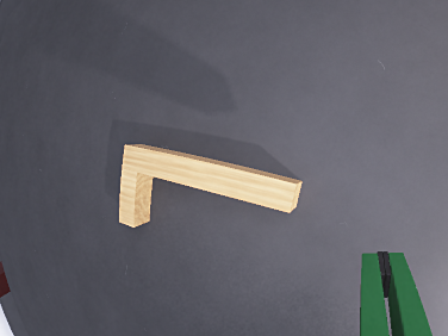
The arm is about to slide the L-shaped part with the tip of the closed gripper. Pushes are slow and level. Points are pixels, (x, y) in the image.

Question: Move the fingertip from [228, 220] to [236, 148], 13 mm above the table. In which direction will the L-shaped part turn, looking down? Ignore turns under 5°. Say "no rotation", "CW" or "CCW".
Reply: CCW
